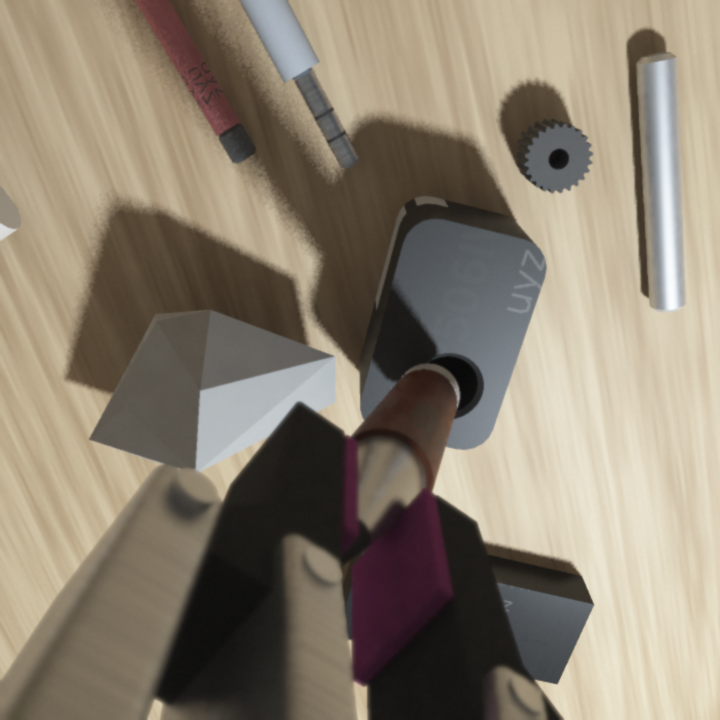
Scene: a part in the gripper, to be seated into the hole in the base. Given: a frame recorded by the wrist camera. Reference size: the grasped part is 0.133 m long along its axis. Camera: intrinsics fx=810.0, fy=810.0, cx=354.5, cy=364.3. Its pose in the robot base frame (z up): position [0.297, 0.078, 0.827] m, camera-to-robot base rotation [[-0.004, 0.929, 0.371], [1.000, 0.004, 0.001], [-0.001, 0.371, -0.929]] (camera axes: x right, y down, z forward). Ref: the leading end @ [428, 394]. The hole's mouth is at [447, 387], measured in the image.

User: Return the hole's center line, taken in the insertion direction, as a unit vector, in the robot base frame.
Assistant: [0.00, 0.00, -1.00]
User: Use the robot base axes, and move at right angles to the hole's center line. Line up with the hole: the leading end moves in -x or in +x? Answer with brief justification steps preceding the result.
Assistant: Move right ≈ 5.8 mm, along [-0.25, 0.97, 0.00]
Move away from the camera ≈ 3.6 mm, along [0.97, 0.25, 0.00]
x: 5.8 × -0.25 + 3.6 × 0.97 = 2.0 mm
Answer: +x
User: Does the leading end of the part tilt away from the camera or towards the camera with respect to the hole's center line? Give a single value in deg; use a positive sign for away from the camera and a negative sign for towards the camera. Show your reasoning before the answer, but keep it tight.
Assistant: Leading end at [428, 394]
50 mm back along its center line: [409, 428]
If it were straight, that would be at [446, 483]
The difference has a component of 56.4 px towards the camera
At about 3.93 px/mm, that's 56.4 / 3.93 = 14.4 mm
Its back end leans asin(14.4 / 50) = 17° that way, so its leading end points away from the camera
Answer: 17
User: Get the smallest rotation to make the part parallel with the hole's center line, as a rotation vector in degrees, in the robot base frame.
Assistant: [-10, 15, 0]
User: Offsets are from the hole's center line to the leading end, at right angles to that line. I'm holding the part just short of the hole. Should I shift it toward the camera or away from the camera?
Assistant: I should shift it away from the camera.
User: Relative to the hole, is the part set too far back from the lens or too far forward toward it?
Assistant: Too far forward toward the lens, 3.6 mm.
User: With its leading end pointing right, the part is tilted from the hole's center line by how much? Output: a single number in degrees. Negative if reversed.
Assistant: 6
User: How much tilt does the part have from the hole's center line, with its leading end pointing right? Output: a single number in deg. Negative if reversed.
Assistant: 6
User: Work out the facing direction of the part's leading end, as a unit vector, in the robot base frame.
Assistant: [0.25, 0.17, -0.95]
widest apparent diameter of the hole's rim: 62 px
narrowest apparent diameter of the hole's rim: 56 px
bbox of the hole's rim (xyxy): [416, 358, 478, 415]
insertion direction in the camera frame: [0.00, -0.37, 0.93]
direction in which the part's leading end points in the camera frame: [0.17, -0.12, 0.98]
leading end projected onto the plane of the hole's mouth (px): [425, 380]
